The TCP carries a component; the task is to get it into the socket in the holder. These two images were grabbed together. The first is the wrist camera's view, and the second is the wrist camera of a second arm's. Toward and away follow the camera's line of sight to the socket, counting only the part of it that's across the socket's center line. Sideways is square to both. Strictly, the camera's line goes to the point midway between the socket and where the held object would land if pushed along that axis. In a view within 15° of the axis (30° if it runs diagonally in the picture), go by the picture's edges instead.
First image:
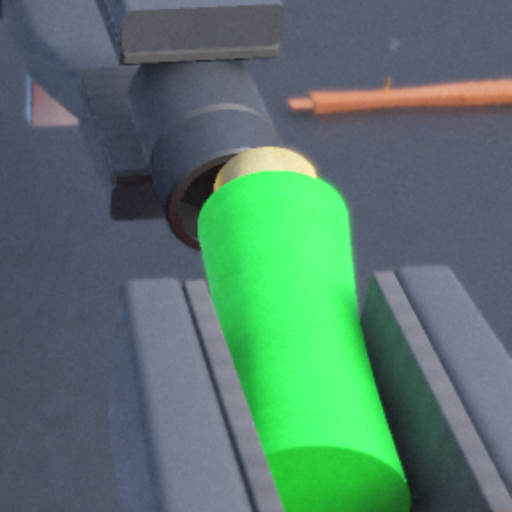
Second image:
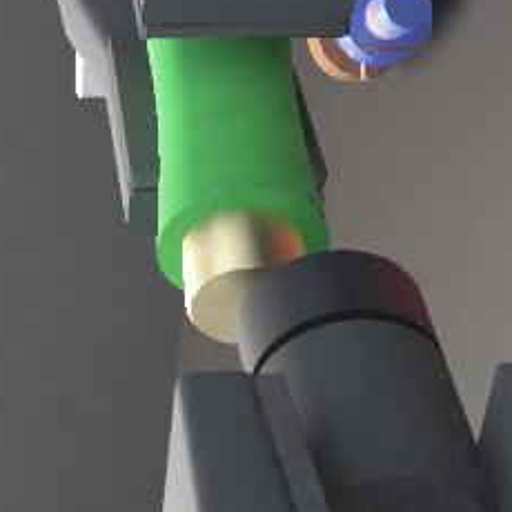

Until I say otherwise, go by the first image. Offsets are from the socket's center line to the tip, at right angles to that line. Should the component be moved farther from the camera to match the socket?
Yes
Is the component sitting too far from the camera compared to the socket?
No
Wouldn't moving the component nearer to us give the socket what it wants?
No
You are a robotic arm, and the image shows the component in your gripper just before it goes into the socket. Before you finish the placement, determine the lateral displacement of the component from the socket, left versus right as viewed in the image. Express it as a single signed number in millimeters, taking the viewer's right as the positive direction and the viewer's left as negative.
+3.9 mm
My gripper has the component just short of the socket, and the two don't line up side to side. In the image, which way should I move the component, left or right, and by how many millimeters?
Left, 3.9 mm
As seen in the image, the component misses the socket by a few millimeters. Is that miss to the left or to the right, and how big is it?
To the right, 3.9 mm
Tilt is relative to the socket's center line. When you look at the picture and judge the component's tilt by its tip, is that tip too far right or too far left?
The tip is too far right.
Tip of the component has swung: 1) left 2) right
2
